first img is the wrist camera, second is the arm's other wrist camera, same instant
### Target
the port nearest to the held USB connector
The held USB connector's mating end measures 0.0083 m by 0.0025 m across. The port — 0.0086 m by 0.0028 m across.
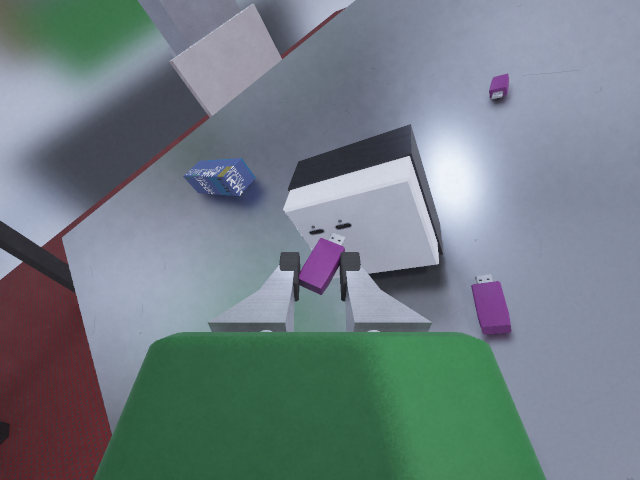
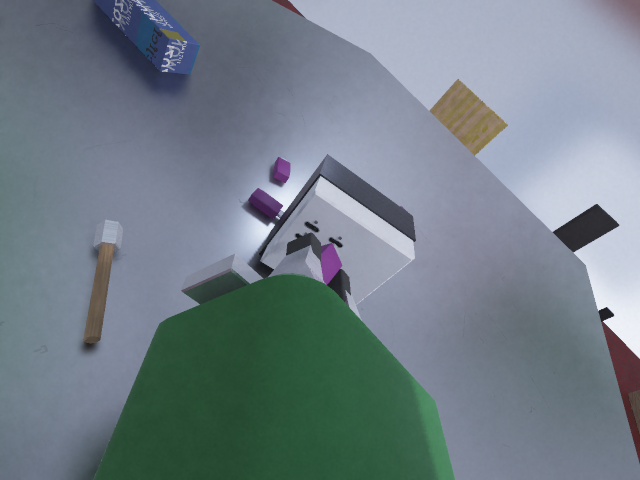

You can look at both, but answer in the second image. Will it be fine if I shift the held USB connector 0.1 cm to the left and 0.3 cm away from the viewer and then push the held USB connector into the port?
No. Swing the held USB connector's back end 17.1 deg to the right and 8.6 deg away from the viewer, pivoting on its tip. Turn it 25.8 deg anticlockwise, as seen from its back end. Then make that move, and guide it straight in.
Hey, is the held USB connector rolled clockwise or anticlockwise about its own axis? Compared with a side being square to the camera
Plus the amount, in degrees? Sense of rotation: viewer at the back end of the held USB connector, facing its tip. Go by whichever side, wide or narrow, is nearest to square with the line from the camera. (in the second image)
clockwise, 27.4 deg
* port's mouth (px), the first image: (343, 226)
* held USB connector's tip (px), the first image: (338, 235)
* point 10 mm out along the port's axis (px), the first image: (340, 240)
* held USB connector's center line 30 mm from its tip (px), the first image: (311, 284)
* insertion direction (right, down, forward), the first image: [0.18, -0.74, 0.65]
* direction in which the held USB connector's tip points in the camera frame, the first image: [0.45, -0.76, 0.47]
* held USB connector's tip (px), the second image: (336, 250)
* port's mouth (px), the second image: (335, 242)
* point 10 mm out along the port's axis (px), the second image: (333, 253)
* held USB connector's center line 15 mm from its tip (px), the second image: (324, 263)
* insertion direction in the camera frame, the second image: [0.17, -0.59, 0.79]
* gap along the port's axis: 0.9 cm
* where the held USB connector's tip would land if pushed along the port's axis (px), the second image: (338, 239)
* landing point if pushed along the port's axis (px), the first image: (341, 222)
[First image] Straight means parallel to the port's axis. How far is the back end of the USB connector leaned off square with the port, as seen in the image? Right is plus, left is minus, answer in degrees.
-16.2°
